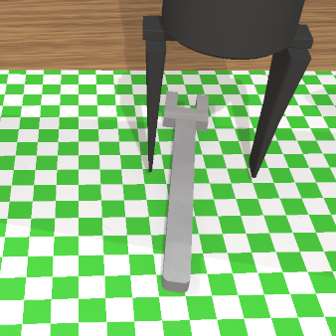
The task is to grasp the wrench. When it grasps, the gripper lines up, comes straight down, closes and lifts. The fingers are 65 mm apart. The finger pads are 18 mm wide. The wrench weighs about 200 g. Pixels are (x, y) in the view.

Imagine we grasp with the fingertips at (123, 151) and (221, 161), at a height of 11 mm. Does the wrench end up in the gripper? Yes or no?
No
